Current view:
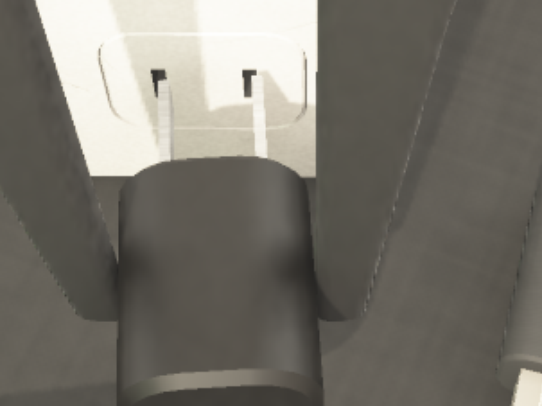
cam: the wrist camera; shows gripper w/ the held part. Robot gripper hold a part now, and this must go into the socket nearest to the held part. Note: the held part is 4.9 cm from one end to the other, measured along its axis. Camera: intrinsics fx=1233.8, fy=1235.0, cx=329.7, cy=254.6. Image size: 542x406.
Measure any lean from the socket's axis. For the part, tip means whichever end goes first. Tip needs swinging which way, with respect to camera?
Toward the camera.
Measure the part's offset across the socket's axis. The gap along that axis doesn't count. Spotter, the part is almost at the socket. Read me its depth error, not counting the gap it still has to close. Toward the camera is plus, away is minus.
+2.2 mm
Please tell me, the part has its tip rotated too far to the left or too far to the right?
Too far to the left.
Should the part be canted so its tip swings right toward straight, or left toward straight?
Right
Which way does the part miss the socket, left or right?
right
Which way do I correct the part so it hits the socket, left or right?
left
